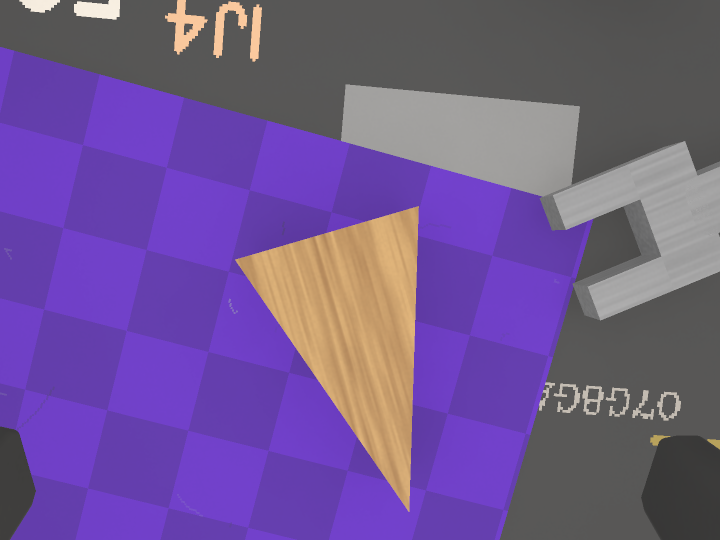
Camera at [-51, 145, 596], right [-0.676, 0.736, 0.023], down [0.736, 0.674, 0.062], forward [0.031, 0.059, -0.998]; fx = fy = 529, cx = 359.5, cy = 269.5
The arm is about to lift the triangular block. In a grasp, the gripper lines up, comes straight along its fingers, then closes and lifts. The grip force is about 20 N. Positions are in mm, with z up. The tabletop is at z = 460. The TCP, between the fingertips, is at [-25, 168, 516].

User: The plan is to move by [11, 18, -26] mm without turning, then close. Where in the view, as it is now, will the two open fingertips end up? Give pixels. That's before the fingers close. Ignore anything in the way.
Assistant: [138, 504] and [603, 509]

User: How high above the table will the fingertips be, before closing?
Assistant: 30 mm

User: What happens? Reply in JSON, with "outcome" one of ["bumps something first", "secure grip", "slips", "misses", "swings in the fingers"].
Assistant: {"outcome": "misses"}

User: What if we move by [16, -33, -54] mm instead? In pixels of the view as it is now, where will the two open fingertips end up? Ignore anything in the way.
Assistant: [14, 333] and [394, 339]

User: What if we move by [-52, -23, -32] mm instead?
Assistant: [201, 141] and [659, 153]

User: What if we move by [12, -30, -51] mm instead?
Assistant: [27, 328] and [416, 335]

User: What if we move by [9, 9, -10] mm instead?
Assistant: [68, 508] and [616, 514]
